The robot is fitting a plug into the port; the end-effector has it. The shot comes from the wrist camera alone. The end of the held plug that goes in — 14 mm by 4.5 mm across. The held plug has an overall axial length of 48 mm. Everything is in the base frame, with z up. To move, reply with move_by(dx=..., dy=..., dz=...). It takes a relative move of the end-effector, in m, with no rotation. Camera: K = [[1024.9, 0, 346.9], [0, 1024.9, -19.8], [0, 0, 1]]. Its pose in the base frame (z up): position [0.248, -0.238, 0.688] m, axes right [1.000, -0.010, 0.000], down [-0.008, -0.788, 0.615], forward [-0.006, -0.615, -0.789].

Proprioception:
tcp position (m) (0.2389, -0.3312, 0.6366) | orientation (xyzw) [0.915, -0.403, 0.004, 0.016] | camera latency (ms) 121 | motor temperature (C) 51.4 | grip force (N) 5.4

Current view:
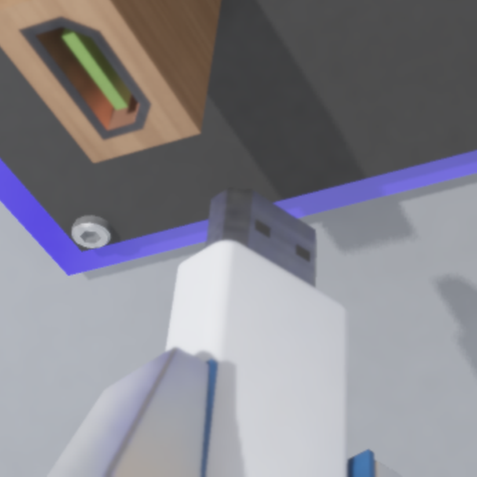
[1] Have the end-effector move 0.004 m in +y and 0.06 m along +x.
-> move_by(dx=0.0600, dy=0.0040, dz=0.0000)
